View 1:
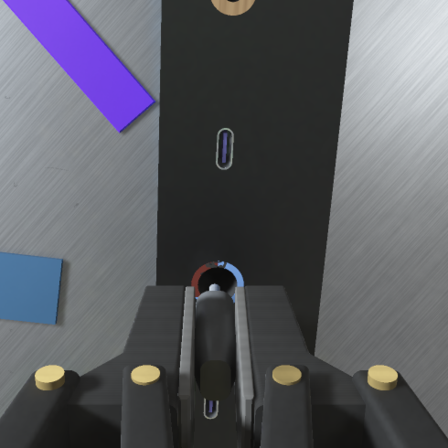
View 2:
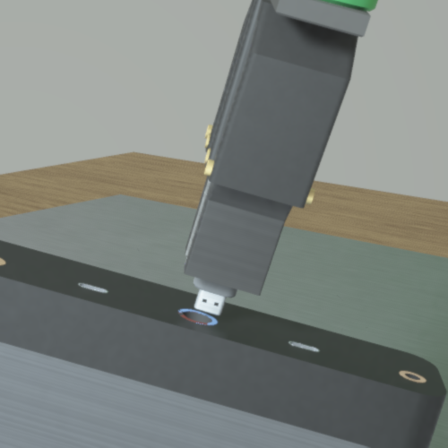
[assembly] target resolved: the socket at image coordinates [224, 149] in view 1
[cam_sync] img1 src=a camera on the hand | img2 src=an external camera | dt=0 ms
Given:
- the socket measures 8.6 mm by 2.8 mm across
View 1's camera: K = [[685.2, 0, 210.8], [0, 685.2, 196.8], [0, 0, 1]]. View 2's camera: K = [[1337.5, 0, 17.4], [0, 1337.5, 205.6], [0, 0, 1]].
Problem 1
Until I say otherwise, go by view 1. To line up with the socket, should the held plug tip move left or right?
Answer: Right

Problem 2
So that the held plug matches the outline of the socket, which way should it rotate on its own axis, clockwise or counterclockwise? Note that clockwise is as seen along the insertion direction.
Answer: Clockwise

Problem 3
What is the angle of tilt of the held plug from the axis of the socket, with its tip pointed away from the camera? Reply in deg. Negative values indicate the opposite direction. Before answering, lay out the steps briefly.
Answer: If it were straight, the held plug would be seen about 28° from end-on
It's seen about 30° from end-on
Its tail end leans 30 - 28 = 2° away from the camera, so its tip points towards the camera
Final answer: -2

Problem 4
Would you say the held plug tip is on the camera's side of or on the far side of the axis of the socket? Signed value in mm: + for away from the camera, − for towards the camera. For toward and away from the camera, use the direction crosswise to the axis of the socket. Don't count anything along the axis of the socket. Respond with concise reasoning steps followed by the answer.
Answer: View 1: tip at (214, 299), socket at (224, 149)
View 2: tip at (207, 311), socket at (93, 288)
Let g be the gap along the axis, d the offset away from view 1's camera, and s the offset to the right in view 1
s ≈ -5.7 mm
In view 1 it looks 33.5 mm out along the axis: 0.28 g + 0.96 d + 0.07 s = 33.5
In view 2 it looks 2.0 mm out along the axis: 0.96 g + 0.03 d + 0.28 s = 2.0
Solving: g = 2.7 mm, d = 34.5 mm
Final answer: 34.5

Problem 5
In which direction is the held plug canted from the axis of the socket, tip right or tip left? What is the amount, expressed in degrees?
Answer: Right, 2°

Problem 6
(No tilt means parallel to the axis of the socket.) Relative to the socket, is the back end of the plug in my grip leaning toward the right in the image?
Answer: No

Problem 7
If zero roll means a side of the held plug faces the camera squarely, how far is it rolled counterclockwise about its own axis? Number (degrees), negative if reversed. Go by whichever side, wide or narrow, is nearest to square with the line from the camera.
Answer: -1
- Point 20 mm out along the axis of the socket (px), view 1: (229, 178)
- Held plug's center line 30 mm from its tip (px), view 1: (215, 379)
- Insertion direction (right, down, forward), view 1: [-0.03, -0.34, 0.94]
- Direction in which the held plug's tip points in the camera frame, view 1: [0.00, -0.37, 0.93]
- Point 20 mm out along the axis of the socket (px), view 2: (109, 226)
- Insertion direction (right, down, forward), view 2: [-0.23, 0.94, 0.24]
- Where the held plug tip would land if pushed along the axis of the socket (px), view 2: (204, 319)
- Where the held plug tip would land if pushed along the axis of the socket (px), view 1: (214, 293)

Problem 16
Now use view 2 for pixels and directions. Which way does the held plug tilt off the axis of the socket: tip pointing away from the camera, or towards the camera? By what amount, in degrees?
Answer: Away, 2°
